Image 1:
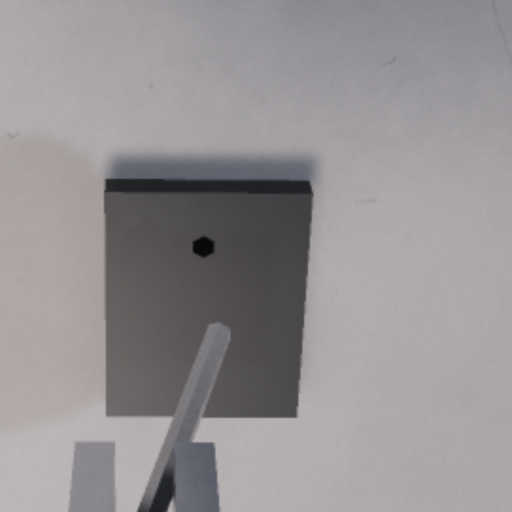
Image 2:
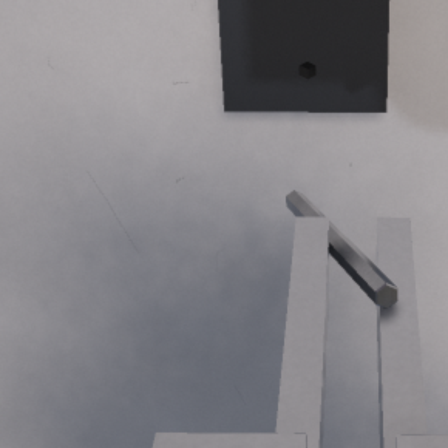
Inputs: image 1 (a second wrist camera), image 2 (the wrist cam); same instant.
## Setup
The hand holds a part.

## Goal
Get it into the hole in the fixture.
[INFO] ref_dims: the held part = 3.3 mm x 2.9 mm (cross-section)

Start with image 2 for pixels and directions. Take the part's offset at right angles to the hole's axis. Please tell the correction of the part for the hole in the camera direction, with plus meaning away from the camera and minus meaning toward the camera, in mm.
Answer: -6 mm
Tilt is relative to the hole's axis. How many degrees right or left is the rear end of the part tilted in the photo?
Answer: 16° right.
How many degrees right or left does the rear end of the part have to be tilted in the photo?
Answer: 16° left.
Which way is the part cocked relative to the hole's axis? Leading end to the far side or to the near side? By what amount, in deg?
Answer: far side, 21°
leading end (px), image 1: (220, 330)
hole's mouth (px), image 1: (203, 247)
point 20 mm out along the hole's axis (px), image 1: (209, 310)
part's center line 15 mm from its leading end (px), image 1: (185, 421)
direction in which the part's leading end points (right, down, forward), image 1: [0.31, -0.66, 0.68]
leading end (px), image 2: (294, 199)
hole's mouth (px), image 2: (307, 70)
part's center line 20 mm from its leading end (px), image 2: (329, 236)
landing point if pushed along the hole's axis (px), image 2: (304, 95)
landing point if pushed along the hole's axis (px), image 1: (208, 214)
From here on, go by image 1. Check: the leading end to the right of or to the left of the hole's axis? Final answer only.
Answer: right
